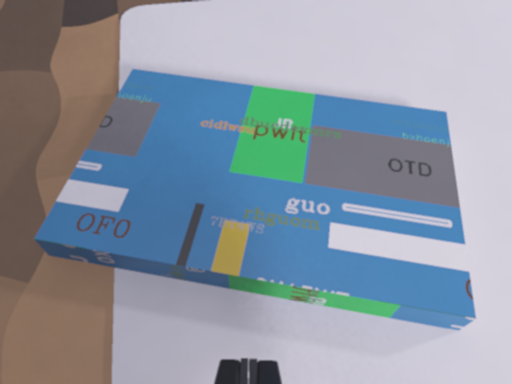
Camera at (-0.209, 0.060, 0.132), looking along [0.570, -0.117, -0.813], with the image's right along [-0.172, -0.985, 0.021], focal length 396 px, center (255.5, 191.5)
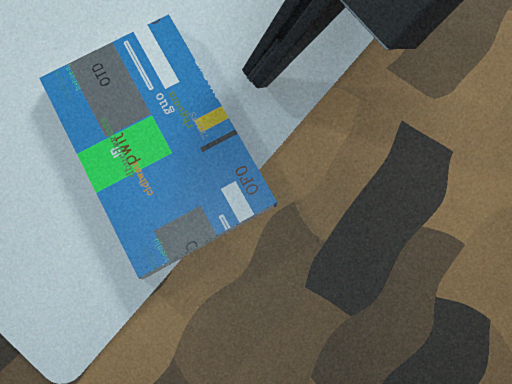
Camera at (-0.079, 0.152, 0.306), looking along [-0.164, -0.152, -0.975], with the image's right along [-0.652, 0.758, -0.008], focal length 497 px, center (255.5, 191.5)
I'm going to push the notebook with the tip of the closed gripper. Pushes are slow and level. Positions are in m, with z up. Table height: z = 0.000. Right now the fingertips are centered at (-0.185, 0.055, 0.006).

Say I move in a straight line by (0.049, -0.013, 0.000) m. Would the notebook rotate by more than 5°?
No

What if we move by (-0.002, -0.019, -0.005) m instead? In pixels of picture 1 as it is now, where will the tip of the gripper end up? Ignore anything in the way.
(311, 374)

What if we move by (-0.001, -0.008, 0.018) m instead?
(281, 360)

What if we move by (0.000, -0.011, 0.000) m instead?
(285, 369)
